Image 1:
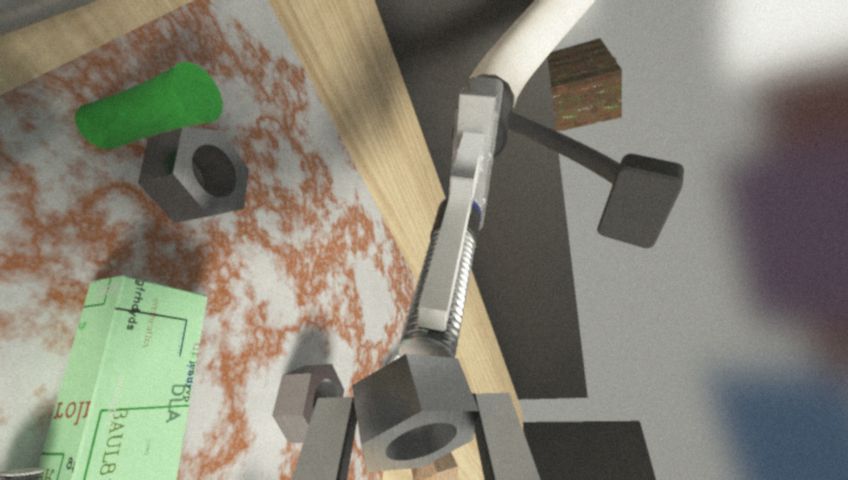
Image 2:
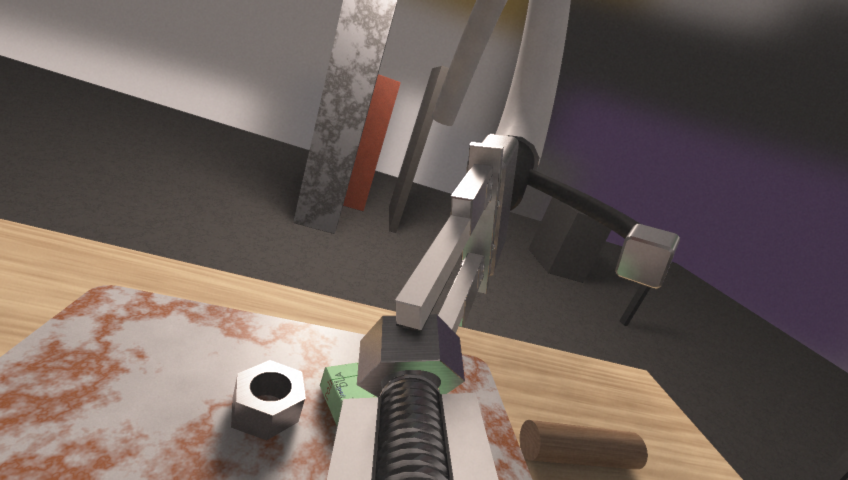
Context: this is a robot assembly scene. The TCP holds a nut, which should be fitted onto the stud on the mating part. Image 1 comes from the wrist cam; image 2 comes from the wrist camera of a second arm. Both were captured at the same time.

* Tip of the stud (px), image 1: (425, 357)
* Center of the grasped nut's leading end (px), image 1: (407, 386)
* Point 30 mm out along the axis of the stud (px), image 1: (407, 434)
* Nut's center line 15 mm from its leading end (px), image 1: (417, 426)
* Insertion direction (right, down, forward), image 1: [0.20, -0.64, 0.74]
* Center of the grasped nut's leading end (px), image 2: (411, 383)
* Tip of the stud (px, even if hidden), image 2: (410, 399)
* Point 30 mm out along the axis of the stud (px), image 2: (408, 352)
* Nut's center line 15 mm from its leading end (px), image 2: (410, 350)
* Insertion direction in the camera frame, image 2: [0.06, 0.30, -0.95]
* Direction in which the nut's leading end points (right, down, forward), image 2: [0.04, 0.71, -0.70]
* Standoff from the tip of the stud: 14 mm
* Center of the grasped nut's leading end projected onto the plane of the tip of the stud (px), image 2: (411, 407)
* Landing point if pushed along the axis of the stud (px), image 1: (415, 354)

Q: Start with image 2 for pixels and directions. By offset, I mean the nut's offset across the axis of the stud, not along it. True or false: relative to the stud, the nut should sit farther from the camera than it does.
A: False

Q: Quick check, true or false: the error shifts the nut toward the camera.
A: False

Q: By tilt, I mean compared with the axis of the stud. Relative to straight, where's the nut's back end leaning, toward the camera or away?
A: It's leaning toward the camera.

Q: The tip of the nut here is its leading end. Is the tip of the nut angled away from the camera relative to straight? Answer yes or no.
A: yes

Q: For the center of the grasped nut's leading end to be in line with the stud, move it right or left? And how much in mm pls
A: 1 mm left

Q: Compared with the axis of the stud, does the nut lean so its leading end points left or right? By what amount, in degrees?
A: 0.9 degrees left
